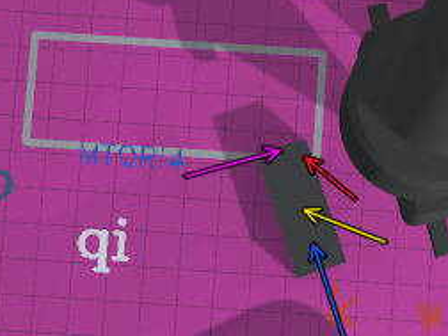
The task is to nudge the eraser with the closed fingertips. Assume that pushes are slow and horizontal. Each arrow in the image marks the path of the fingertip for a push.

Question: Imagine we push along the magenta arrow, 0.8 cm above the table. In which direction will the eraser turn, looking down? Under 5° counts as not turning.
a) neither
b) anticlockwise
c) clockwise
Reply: c
